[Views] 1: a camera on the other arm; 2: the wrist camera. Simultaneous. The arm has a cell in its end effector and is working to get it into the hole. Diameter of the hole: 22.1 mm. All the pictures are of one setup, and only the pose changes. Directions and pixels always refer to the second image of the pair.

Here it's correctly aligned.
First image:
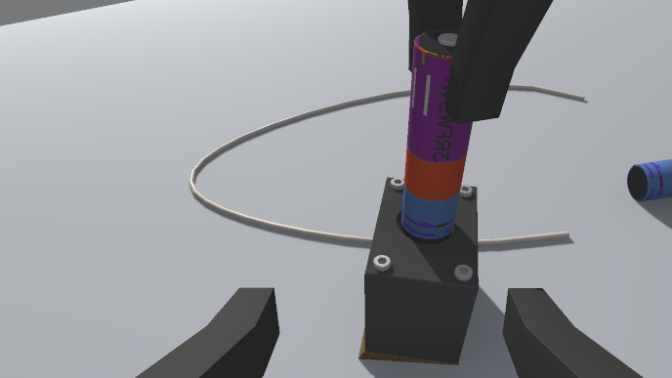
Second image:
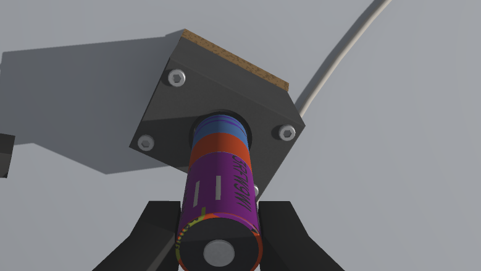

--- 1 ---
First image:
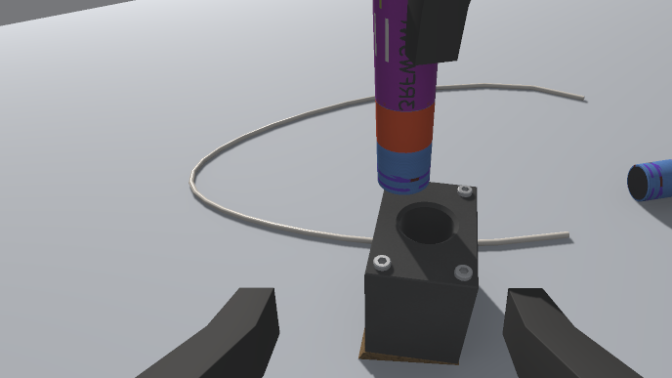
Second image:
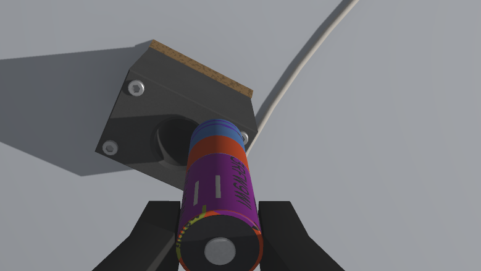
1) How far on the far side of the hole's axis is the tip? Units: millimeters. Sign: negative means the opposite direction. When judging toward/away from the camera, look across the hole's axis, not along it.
-7
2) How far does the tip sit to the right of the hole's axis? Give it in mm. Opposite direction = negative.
+15
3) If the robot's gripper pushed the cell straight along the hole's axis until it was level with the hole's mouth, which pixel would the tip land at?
(217, 134)

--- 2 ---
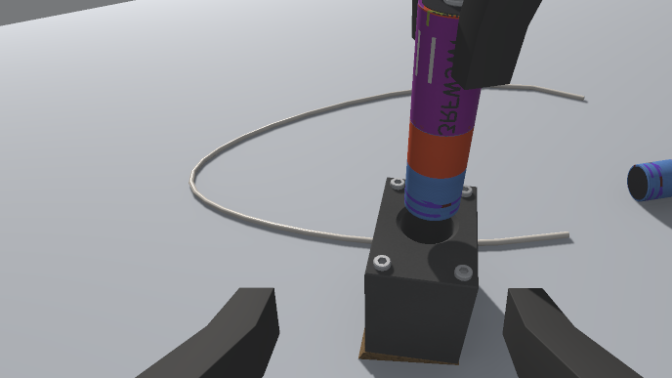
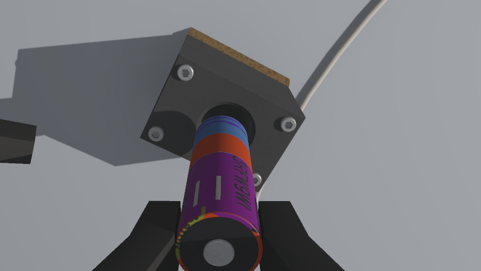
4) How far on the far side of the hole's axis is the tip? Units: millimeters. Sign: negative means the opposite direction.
0
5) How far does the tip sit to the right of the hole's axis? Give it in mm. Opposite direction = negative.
-2
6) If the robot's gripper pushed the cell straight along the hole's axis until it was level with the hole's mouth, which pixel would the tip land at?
(221, 129)

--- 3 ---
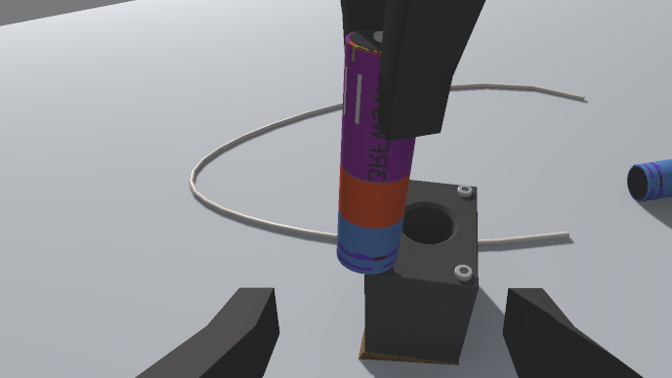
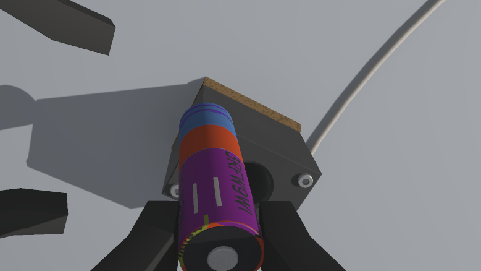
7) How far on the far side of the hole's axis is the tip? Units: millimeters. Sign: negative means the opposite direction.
-32
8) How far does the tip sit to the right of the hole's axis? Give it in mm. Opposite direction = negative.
-14
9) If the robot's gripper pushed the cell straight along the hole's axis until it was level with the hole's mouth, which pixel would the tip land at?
(206, 120)

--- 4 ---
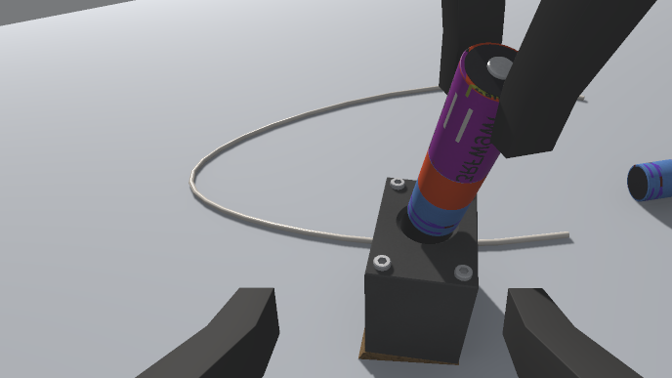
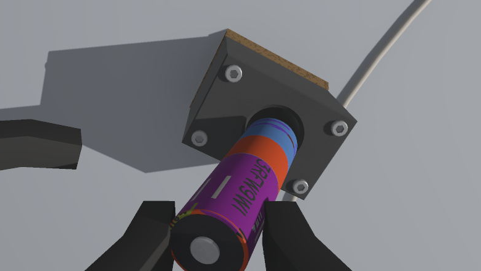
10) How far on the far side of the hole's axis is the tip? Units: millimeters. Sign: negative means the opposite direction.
+1
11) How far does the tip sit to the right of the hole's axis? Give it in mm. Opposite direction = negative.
-2
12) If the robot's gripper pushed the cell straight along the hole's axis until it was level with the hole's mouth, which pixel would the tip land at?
(268, 138)

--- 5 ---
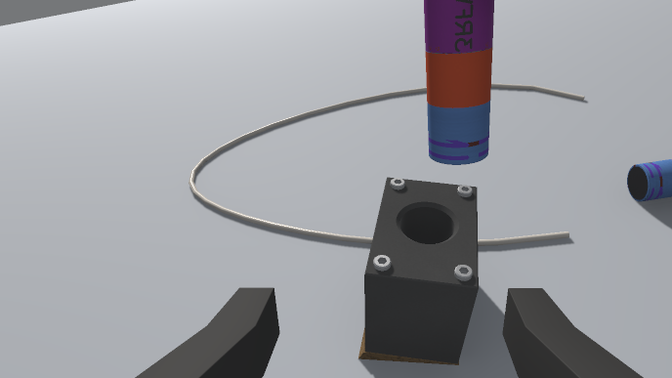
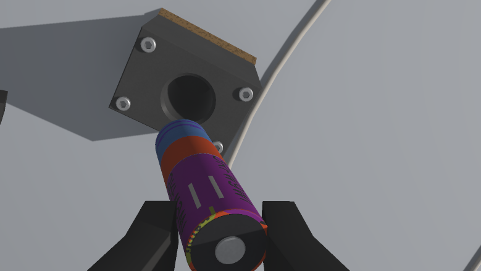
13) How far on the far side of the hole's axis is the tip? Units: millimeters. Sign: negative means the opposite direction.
+8
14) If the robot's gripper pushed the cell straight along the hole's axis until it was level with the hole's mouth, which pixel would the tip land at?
(187, 118)
